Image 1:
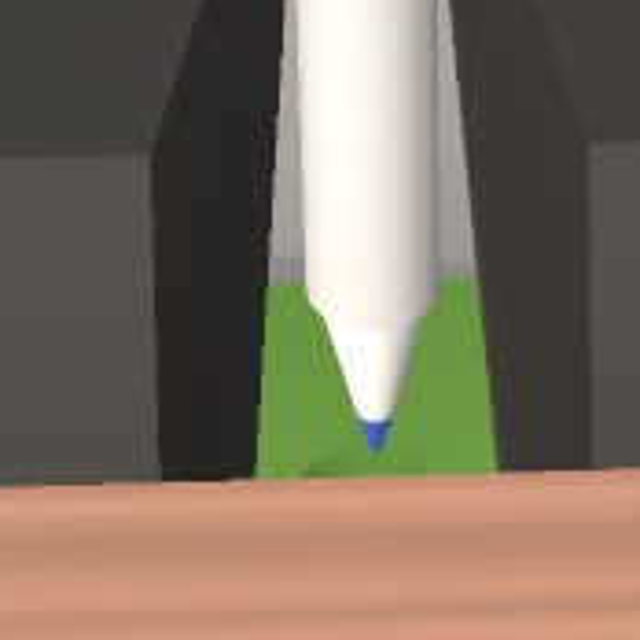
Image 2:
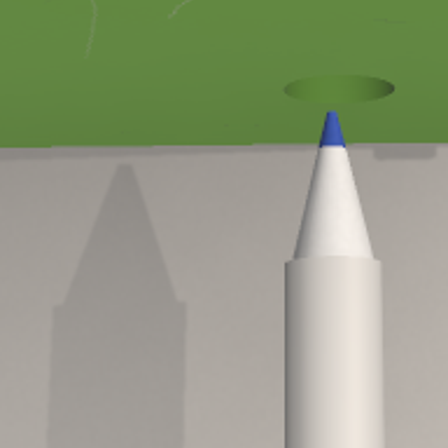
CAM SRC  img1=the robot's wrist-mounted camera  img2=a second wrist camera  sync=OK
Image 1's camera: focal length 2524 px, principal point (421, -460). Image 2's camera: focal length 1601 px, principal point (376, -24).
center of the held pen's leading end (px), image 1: (375, 447)
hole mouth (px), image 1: (366, 502)
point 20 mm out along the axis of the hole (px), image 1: (361, 283)
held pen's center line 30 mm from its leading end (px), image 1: (369, 113)
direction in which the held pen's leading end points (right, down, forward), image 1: [0.01, 0.91, 0.41]
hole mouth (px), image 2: (339, 89)
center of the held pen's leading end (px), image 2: (331, 112)
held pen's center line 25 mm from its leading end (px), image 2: (333, 367)
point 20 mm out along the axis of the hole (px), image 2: (341, 295)
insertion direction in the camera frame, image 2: [-0.02, -0.95, 0.32]
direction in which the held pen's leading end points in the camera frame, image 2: [-0.02, -0.95, 0.32]
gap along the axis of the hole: 1.3 mm
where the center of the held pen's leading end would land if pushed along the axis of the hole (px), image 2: (331, 100)
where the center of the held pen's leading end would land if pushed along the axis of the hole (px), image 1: (376, 460)

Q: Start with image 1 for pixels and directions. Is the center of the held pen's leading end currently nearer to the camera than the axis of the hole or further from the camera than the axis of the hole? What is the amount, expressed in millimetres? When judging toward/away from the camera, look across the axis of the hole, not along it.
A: further, 4.1 mm

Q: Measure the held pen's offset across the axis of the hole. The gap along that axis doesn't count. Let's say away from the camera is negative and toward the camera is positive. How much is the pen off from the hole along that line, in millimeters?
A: -4.1 mm

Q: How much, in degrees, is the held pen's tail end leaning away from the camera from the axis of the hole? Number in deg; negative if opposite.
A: 0

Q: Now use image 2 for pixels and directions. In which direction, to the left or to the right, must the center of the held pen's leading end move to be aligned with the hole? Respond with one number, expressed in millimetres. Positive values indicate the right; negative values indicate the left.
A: 0.8

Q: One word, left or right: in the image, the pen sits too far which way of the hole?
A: left
